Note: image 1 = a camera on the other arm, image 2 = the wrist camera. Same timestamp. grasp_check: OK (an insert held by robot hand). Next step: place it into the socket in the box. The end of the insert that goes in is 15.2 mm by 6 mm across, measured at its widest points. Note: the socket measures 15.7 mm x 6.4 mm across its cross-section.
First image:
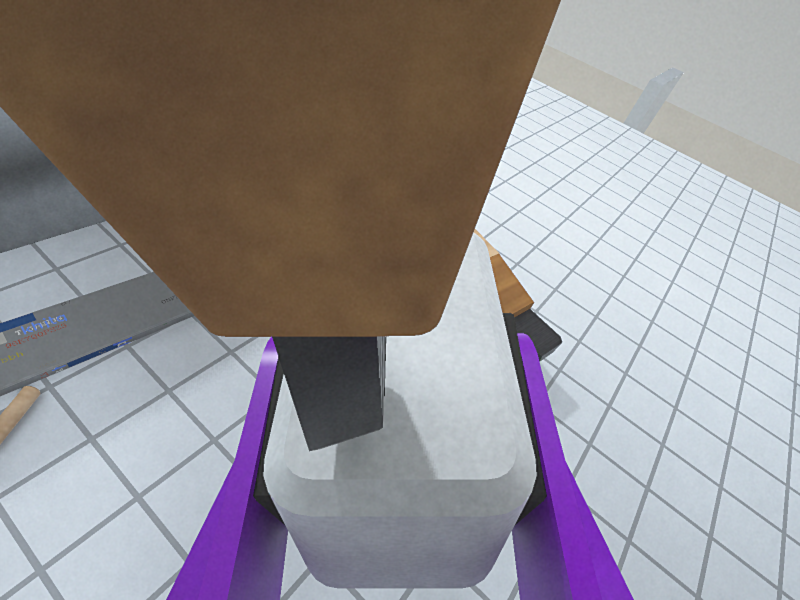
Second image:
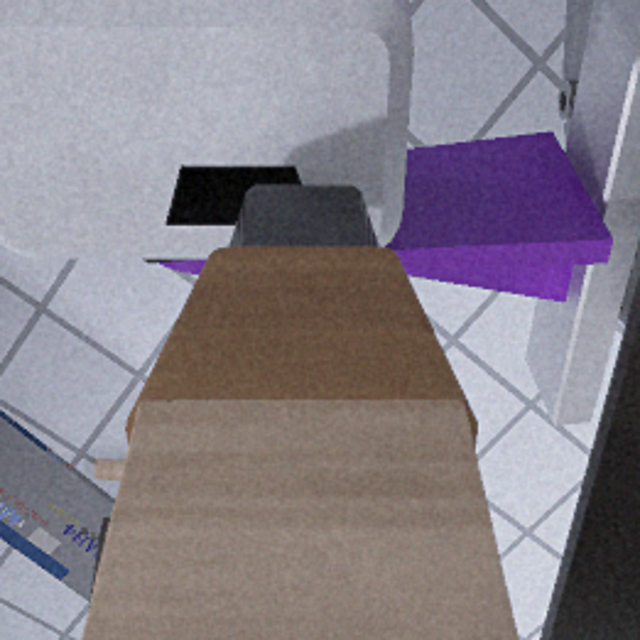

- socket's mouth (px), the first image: [357, 353]
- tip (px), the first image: [354, 387]
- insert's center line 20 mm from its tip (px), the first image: [330, 213]
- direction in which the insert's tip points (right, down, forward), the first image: [0.01, 0.71, 0.71]
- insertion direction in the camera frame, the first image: [0.00, 0.71, 0.70]
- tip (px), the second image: [304, 209]
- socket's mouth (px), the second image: [239, 196]
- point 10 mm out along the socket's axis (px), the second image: [235, 253]
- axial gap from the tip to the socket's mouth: 3.0 mm
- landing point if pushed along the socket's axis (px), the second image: [304, 192]
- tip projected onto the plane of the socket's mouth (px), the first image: [356, 403]
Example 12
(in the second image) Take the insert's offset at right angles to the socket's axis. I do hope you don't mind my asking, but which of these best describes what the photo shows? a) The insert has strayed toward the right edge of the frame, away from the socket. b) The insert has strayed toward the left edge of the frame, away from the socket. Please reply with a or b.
a
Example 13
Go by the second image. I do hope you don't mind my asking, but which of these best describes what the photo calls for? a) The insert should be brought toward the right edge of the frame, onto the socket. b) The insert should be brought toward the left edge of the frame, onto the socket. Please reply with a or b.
b
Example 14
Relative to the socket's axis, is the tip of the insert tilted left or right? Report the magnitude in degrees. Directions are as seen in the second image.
0.3 deg left
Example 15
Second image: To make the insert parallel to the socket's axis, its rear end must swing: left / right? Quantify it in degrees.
0.3 deg left
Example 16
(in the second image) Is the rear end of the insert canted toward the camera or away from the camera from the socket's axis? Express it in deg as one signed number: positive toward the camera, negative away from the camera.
-0.4
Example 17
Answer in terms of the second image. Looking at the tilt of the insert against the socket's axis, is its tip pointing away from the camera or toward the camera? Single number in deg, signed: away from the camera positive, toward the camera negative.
-0.4
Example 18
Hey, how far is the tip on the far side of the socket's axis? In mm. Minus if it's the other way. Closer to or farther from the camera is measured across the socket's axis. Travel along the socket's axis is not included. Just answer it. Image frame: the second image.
-0.8
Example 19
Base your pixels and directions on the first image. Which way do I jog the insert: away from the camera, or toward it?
away
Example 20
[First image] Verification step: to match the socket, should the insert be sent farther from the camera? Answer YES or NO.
YES
